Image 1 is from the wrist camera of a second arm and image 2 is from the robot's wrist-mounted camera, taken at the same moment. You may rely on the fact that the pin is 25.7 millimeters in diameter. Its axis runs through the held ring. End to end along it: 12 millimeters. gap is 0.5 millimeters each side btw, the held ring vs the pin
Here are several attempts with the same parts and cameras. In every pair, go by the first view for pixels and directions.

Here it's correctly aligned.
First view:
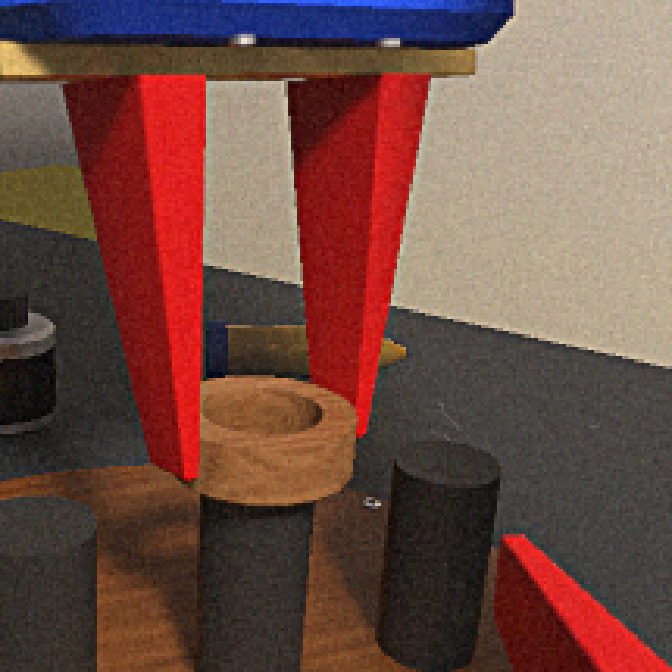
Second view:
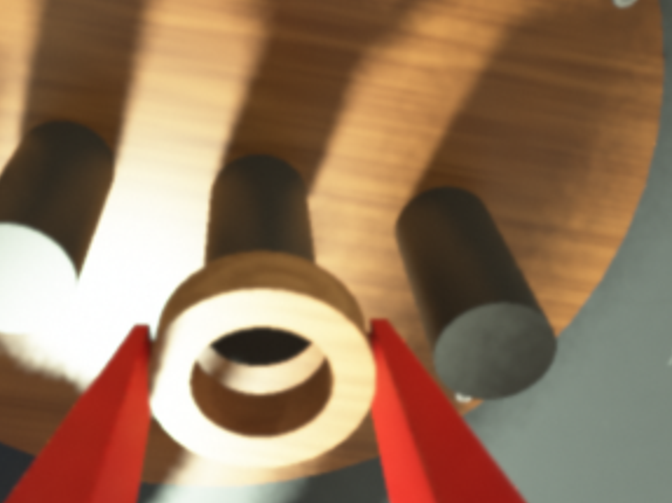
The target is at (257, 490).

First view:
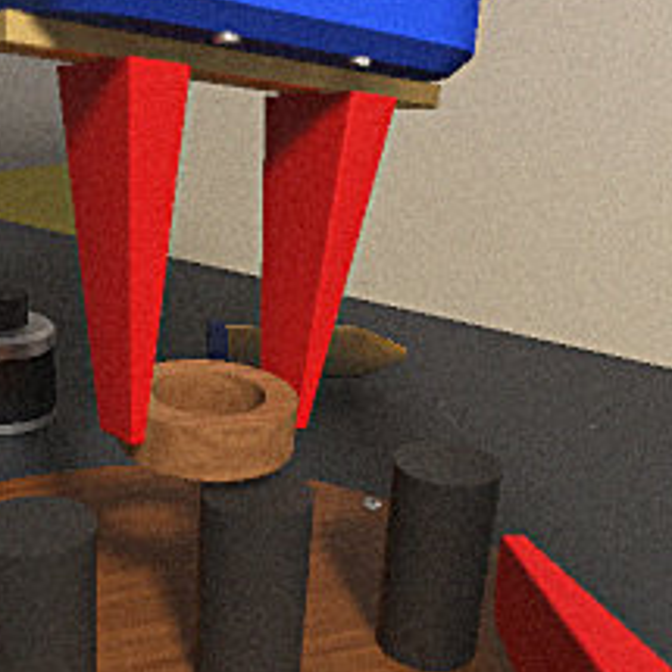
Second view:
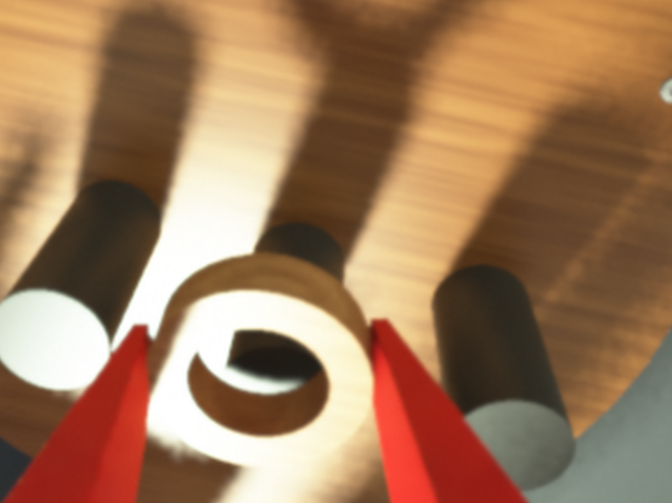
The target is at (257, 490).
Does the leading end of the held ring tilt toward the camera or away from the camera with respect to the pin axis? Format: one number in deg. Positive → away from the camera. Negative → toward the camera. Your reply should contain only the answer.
1
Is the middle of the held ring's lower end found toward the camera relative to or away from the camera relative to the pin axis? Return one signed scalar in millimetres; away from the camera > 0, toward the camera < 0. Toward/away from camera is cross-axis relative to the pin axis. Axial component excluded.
13.6
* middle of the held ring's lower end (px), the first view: (205, 440)
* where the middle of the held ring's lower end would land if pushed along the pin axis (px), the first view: (204, 461)
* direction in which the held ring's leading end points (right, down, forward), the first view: [-0.07, 0.94, 0.35]
